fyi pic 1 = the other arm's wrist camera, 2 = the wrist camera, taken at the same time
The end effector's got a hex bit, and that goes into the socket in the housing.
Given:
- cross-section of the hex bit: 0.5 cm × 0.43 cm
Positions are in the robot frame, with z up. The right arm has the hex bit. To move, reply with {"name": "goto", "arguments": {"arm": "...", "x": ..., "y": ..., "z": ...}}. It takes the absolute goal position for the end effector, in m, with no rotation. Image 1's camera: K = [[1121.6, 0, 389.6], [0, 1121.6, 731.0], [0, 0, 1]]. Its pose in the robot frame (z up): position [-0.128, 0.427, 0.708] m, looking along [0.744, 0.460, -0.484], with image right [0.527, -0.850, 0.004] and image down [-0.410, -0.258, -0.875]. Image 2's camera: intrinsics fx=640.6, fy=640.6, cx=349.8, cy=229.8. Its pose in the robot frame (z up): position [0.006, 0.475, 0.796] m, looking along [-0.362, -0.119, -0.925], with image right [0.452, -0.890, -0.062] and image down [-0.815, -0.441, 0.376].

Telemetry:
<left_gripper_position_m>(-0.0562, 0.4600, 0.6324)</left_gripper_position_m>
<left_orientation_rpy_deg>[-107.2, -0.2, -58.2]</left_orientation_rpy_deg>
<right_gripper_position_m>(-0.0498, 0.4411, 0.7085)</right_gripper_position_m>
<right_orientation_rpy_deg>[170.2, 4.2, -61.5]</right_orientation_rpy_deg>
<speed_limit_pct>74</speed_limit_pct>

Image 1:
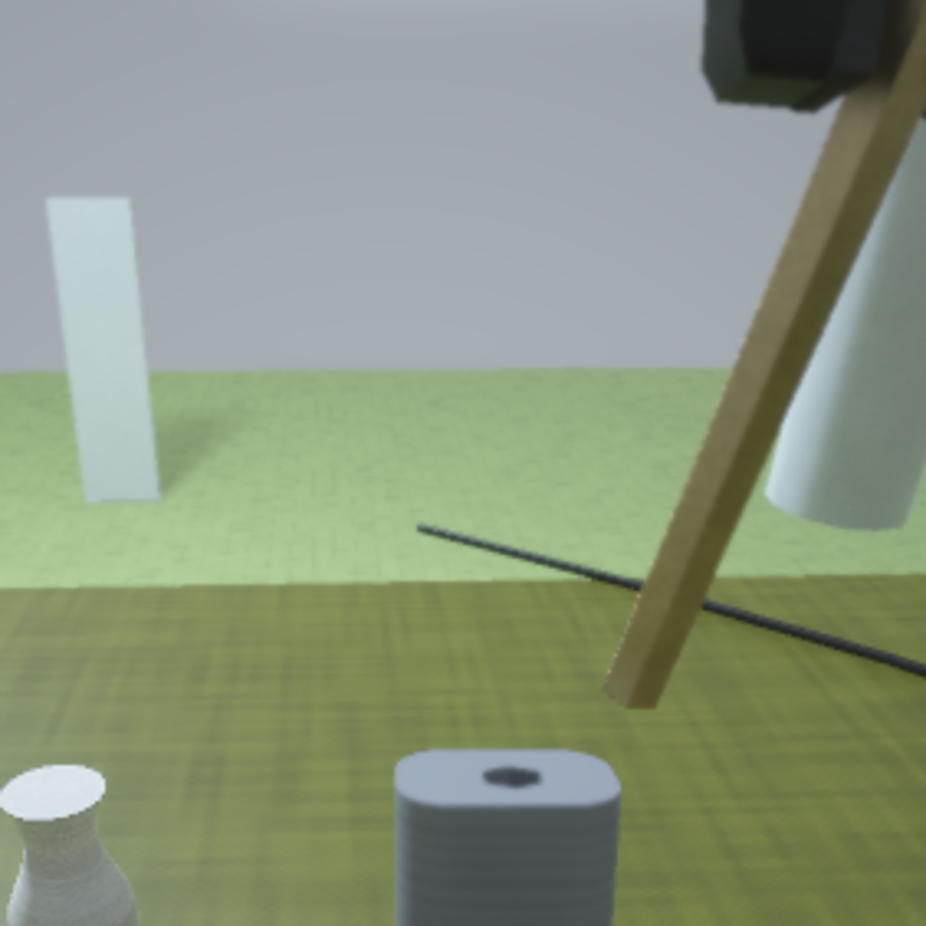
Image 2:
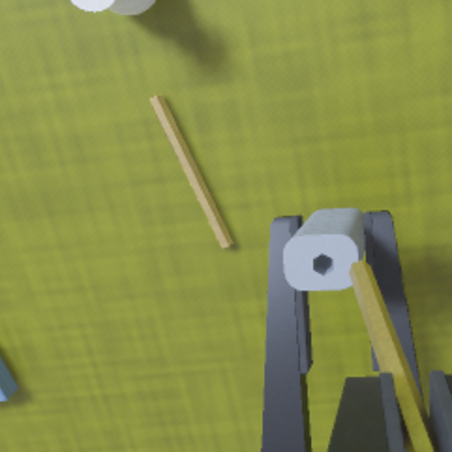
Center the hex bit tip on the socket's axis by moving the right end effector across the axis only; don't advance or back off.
{"name": "goto", "arguments": {"arm": "right", "x": -0.0547, "y": 0.4485, "z": 0.7085}}
